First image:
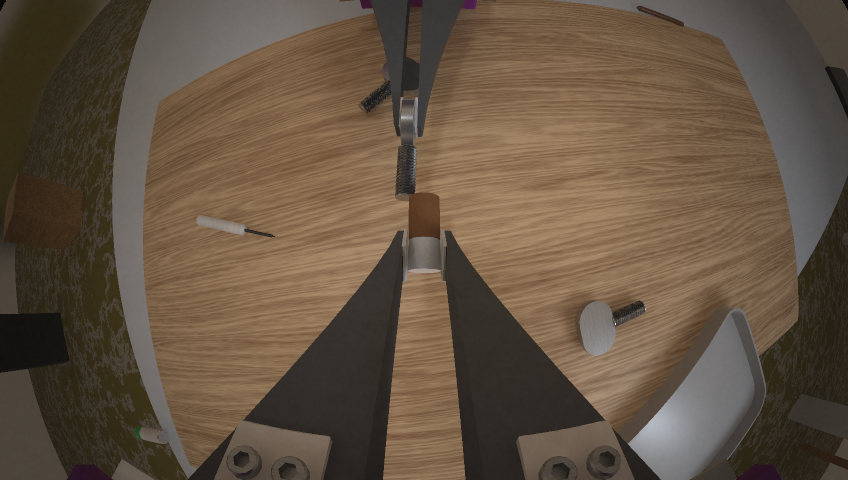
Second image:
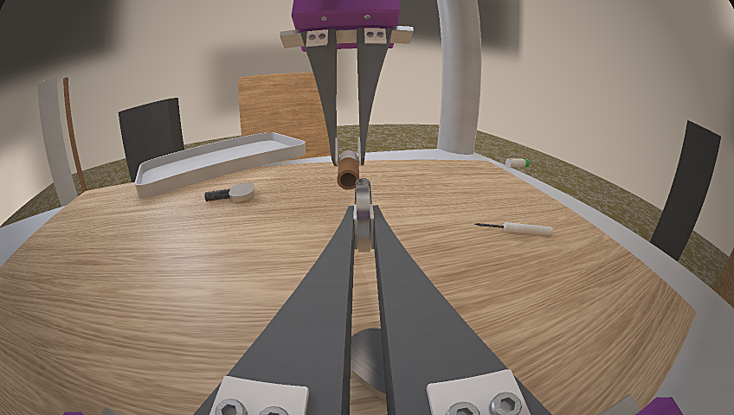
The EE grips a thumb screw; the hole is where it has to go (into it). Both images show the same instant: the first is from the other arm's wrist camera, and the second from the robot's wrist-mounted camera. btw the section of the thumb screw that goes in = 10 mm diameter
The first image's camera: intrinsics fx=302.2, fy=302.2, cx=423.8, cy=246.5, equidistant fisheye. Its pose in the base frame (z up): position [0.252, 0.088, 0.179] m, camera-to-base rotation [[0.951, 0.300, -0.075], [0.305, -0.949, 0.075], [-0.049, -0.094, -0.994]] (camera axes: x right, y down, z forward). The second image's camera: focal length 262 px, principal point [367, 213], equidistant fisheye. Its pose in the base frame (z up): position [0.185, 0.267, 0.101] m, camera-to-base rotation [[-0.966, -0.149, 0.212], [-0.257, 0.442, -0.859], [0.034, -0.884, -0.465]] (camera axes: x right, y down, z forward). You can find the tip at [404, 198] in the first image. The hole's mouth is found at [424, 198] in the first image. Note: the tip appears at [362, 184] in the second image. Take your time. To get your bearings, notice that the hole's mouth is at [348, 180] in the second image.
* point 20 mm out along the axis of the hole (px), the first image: [424, 160]
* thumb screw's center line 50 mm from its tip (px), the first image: [409, 112]
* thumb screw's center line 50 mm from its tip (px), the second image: [363, 232]
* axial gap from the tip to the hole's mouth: 1 mm
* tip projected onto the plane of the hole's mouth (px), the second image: [362, 183]
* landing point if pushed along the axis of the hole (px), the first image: [404, 200]

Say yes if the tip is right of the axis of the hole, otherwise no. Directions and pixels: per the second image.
yes

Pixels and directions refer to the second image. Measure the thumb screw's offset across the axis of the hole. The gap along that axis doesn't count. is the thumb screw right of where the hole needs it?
yes

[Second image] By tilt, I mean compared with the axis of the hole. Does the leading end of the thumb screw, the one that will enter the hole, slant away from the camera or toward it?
away

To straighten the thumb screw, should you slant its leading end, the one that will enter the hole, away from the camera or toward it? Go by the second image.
toward

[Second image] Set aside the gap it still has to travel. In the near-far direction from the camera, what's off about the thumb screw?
It's too far from the camera.

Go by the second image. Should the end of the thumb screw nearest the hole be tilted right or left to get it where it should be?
left

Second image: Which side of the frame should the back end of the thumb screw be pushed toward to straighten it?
Right
